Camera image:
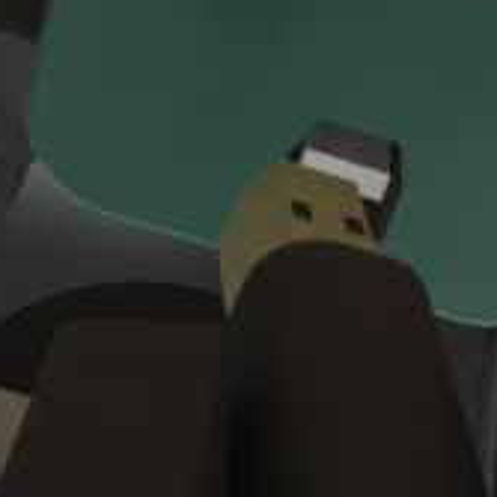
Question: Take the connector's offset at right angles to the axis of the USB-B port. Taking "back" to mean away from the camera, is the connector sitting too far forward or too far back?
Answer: too far forward

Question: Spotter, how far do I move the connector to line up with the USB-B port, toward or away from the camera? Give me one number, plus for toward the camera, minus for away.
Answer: -2 mm

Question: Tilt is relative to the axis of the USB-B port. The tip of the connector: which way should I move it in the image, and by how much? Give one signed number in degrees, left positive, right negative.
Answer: -10°

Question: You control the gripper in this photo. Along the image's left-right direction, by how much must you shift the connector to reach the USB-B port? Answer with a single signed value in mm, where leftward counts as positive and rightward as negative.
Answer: -3 mm

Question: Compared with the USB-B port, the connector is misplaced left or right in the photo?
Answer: Left

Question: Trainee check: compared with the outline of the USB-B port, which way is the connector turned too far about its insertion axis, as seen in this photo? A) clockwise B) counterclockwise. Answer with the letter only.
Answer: A

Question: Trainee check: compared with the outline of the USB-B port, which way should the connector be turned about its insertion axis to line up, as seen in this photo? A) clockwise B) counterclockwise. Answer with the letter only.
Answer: B

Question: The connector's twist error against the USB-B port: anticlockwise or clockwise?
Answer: The twist error is clockwise.

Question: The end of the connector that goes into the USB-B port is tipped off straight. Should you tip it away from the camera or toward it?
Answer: away

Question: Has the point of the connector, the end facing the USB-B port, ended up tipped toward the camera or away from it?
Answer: Toward the camera
